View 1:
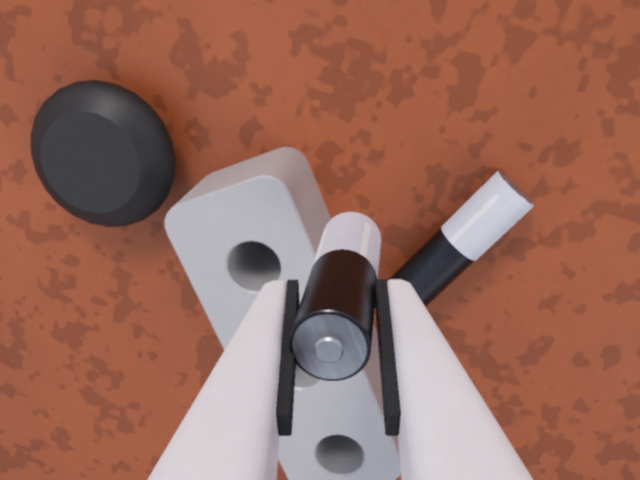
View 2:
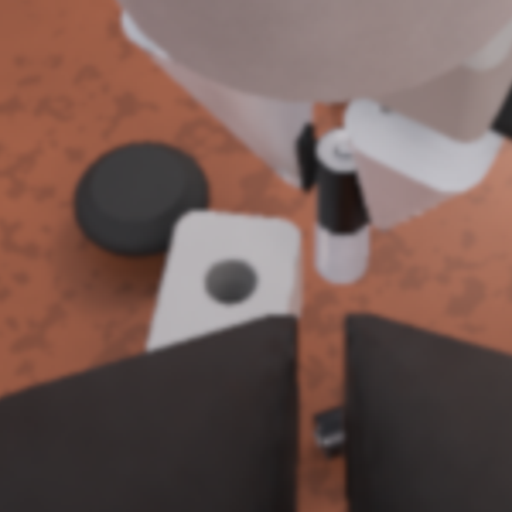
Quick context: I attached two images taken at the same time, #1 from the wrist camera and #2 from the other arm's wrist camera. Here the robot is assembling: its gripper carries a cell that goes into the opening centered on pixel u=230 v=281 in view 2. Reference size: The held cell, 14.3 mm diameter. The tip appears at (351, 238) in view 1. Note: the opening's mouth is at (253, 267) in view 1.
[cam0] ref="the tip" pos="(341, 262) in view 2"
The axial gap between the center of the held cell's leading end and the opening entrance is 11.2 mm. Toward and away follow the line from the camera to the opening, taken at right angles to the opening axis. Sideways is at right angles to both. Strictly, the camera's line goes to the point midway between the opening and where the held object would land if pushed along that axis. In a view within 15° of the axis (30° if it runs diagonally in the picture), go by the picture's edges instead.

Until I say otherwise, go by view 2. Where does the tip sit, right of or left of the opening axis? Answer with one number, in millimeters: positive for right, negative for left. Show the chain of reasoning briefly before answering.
Tip at (341, 262), opening at (230, 281)
Gap along the axis ≈ 11.2 mm
Pushed straight in, it lands at (341, 283)
Its miss has a component of 110.2 px right
Scale that way ≈ 3.53 px/mm
Offset = 110.2 / 3.53 = 31.2 mm
Final answer: 31.2

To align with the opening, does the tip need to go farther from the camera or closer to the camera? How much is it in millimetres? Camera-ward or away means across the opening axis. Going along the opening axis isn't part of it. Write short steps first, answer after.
View 2: tip at (341, 262), opening at (230, 281)
View 1: tip at (351, 238), opening at (253, 267)
Let g be the gap along the axis, d the offset away from view 2's camera, and s the offset to the right in view 2
s ≈ 31.3 mm
In view 2 it looks 1.1 mm out along the axis: 0.54 g + 0.84 d - 0.07 s = 1.1
In view 1 it looks -17.8 mm out along the axis: 0.47 g - 0.42 d - 0.78 s = -17.8
Solving: g = 11.2 mm, d = -3.3 mm
Final answer: 3.3 mm farther

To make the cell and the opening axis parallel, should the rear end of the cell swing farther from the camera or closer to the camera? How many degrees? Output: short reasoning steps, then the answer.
If it were straight, the cell would be seen about 33° from end-on
It's seen about 33° from end-on
Its rear end leans 33 - 33 = 0°
Final answer: 0 degrees
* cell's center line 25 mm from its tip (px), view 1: (342, 283)
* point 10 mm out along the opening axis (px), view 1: (244, 283)
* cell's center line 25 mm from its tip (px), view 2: (342, 209)
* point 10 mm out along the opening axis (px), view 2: (228, 261)
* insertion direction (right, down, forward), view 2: [0.02, 0.59, 0.81]
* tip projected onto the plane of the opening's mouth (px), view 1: (355, 223)
